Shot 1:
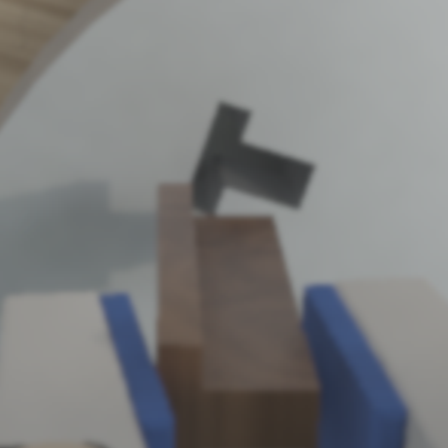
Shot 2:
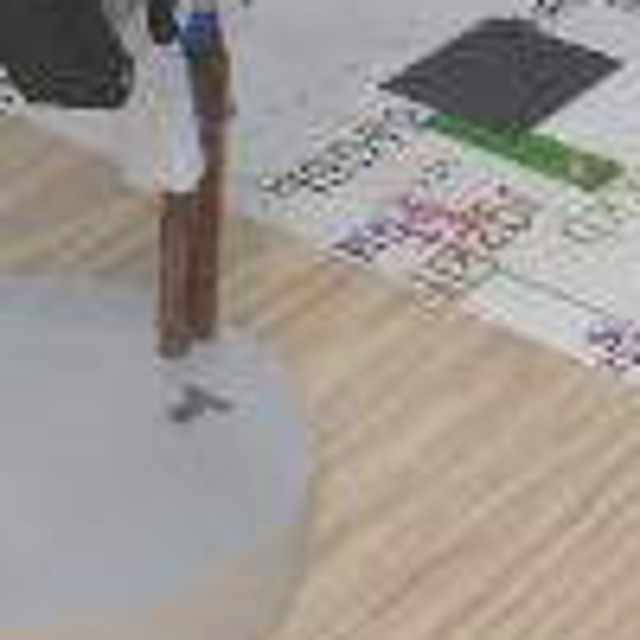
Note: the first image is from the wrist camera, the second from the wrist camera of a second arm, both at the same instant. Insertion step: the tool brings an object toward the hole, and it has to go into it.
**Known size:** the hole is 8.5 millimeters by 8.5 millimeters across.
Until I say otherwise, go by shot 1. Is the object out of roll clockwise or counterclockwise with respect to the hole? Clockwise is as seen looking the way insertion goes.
counterclockwise

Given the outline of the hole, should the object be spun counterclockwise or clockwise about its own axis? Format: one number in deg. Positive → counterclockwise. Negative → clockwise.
-19

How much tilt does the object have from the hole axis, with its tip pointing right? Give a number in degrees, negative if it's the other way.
2

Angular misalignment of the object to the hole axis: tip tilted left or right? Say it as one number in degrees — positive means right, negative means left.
2

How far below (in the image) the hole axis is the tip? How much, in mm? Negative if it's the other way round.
3

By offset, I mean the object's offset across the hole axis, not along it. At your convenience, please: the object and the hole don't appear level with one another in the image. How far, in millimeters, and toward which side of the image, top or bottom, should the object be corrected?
Toward the top, 3 mm

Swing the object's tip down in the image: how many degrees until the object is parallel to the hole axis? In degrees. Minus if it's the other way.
-1
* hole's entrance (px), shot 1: [254, 171]
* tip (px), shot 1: [214, 238]
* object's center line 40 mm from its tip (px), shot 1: [233, 396]
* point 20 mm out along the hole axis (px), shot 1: [277, 228]
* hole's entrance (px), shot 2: [192, 407]
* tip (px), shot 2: [179, 344]
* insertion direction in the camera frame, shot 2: [-0.03, 0.83, 0.55]
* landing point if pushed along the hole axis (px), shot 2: [178, 389]
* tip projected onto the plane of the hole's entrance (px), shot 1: [208, 215]

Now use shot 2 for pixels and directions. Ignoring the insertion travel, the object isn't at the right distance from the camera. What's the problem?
It's too far from the camera.

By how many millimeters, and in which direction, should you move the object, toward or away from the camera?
4 mm toward the camera
